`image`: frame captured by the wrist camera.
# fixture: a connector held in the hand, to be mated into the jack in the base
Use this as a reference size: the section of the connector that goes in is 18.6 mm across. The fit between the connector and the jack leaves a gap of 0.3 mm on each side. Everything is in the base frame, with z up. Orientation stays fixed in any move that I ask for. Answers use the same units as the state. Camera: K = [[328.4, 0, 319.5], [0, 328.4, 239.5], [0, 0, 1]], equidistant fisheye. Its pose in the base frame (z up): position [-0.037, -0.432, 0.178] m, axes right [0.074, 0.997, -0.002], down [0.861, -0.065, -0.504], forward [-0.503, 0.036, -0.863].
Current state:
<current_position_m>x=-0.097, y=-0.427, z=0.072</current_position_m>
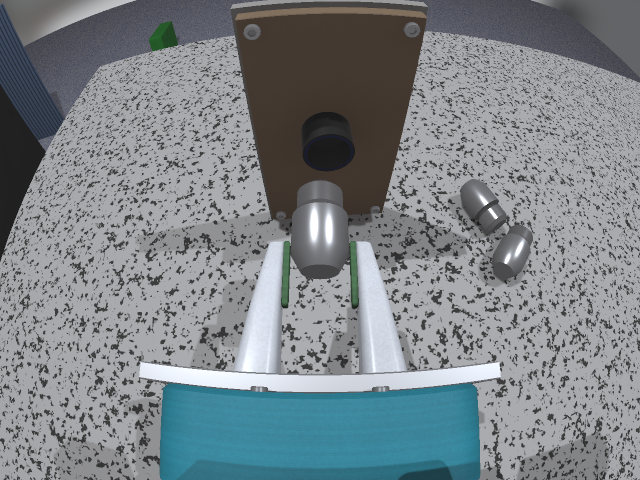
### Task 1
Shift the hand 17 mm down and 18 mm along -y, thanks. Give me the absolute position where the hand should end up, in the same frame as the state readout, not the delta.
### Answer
x=-0.097, y=-0.445, z=0.055
